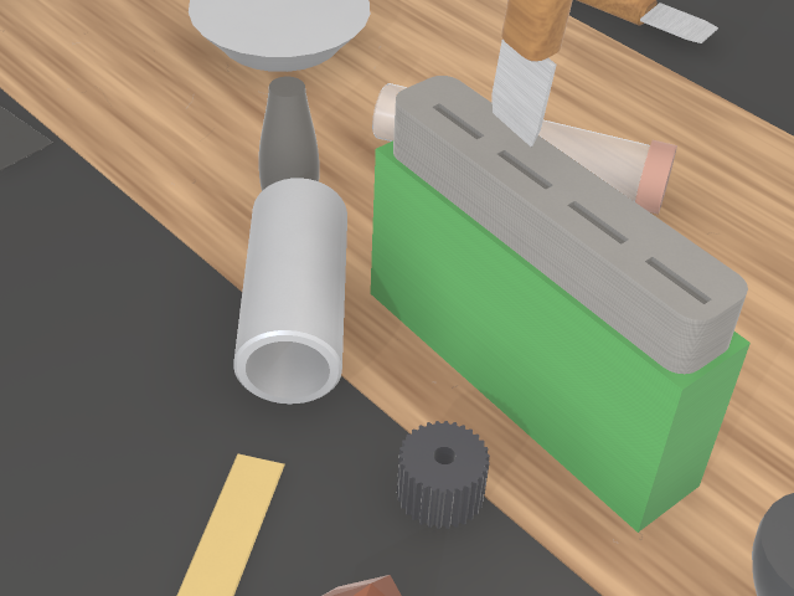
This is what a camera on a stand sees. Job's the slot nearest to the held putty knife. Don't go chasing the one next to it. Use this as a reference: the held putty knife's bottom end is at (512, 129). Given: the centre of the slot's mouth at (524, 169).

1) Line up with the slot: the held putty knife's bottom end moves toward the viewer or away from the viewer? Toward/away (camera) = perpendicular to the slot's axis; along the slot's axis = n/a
Toward
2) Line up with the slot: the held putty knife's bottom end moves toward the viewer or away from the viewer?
Toward
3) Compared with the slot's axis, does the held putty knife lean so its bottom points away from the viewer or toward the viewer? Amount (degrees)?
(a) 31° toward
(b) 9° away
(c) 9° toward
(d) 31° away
b
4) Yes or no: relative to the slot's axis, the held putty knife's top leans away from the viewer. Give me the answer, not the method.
No
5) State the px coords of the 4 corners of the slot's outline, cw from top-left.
(496, 153), (504, 149), (553, 185), (545, 189)
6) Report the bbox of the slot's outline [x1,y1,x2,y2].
[496, 149, 553, 189]
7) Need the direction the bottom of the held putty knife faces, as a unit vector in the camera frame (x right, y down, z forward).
[-0.07, 0.59, 0.80]
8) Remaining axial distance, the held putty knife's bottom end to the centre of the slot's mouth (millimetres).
13 mm
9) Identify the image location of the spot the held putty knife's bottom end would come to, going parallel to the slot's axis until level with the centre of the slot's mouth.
(507, 162)
